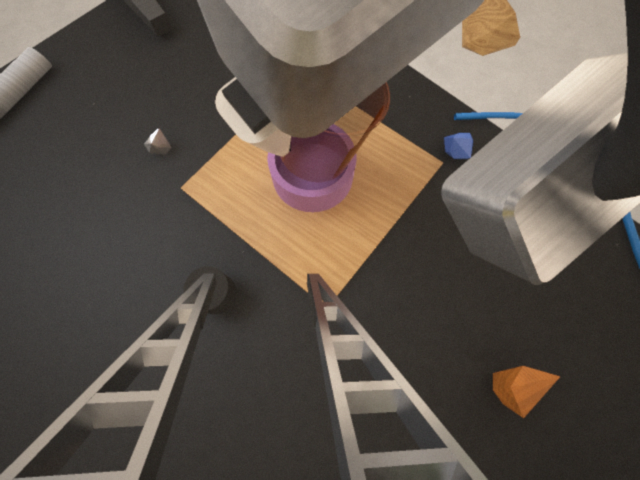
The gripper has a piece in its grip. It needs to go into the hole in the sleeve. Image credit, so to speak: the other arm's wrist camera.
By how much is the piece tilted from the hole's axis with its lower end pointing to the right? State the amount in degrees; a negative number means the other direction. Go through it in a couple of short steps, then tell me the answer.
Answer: Lower end at (314, 150)
10 mm back along its center line: (317, 142)
If it were straight, that would be at (314, 142)
The difference has a component of 3.1 px to the right
At about 1.44 px/mm, that's 3.1 / 1.44 = 2.2 mm
Its rear end leans asin(2.2 / 10) = 13° that way, so its lower end points to the left
Answer: -13
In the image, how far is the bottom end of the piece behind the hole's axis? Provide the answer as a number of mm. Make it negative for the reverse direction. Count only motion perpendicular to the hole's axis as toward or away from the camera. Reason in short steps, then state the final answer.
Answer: Lower end at (314, 150), hole at (311, 156)
Gap along the axis ≈ 10.5 mm
Pushed straight in, it lands at (314, 158)
Its miss has a component of 2.0 px toward the viewer
Scale that way ≈ 1.16 px/mm
Offset = 2.0 / 1.16 = 1.7 mm
Answer: -1.7
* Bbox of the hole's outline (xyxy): [274, 125, 349, 190]
